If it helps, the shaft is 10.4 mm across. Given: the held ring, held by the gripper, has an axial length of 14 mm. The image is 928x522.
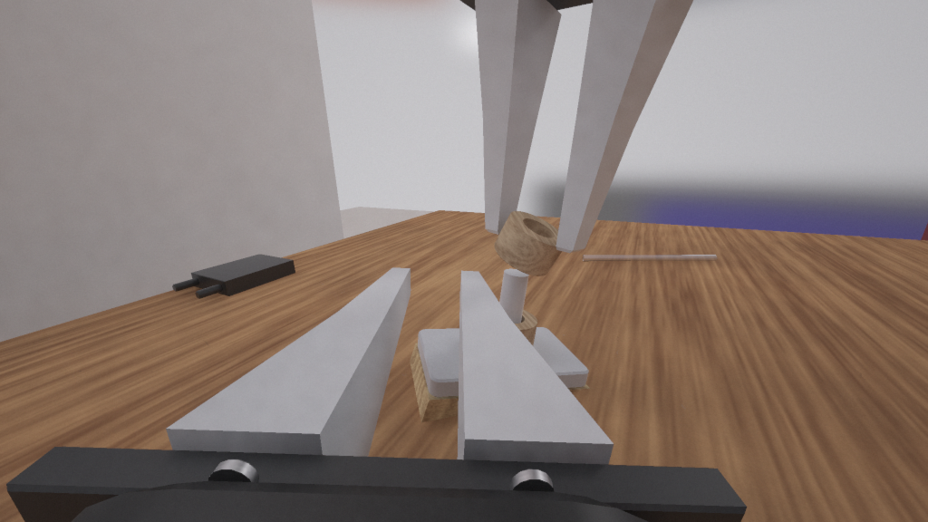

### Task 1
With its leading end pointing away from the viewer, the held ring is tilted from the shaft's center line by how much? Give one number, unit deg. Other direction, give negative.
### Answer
12

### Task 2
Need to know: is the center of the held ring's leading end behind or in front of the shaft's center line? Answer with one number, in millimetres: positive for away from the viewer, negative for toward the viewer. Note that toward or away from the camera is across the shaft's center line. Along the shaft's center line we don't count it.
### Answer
-4.4

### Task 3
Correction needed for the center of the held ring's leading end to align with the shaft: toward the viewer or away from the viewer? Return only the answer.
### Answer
Away

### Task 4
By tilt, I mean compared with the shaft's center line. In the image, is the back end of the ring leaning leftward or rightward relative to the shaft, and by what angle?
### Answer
Rightward, 19°
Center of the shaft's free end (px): (516, 272)
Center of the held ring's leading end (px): (521, 257)
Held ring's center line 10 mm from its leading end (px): (533, 236)
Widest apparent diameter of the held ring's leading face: 61 px
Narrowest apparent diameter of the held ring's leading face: 24 px
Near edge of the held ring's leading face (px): (517, 270)
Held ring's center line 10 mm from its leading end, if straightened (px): (525, 232)
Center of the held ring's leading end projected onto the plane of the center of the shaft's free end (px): (518, 276)
